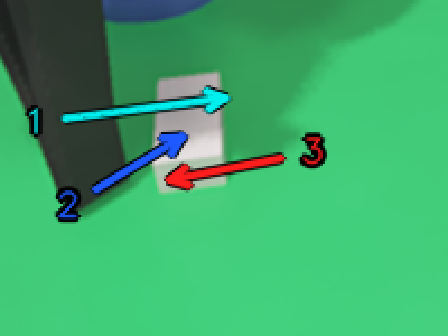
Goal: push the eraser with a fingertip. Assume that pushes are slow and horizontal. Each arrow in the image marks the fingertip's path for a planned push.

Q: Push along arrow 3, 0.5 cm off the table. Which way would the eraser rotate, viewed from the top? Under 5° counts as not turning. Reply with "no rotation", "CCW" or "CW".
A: CW
